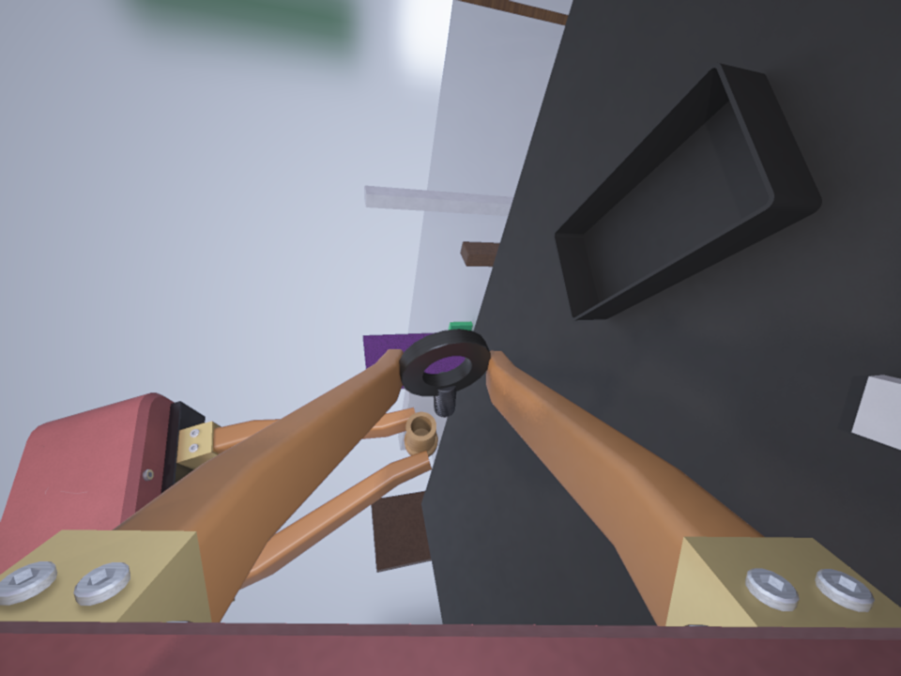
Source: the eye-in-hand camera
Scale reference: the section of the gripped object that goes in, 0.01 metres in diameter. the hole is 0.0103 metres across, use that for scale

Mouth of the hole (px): [421, 426]
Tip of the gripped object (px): [444, 408]
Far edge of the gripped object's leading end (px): [444, 398]
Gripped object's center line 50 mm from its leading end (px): [445, 341]
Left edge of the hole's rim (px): [410, 425]
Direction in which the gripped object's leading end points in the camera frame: [-0.02, 0.61, 0.79]
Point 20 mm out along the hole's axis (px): [421, 408]
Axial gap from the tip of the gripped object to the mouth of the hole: 17.4 mm
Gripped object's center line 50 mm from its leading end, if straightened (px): [452, 345]
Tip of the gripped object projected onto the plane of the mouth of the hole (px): [442, 423]

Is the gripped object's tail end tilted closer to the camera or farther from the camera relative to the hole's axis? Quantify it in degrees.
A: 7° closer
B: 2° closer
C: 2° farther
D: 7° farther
C

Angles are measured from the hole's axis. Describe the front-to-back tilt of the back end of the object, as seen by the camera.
Leaning away from the camera

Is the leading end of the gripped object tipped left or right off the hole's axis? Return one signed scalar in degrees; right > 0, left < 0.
3

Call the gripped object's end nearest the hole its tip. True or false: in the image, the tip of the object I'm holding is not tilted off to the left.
True

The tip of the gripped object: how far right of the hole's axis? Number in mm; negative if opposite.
10.4

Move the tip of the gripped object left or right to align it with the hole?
Left

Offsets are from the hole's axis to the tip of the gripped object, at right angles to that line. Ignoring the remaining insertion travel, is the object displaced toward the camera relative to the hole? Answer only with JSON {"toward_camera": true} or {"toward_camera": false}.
{"toward_camera": false}

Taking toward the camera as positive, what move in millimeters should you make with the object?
2.0 mm
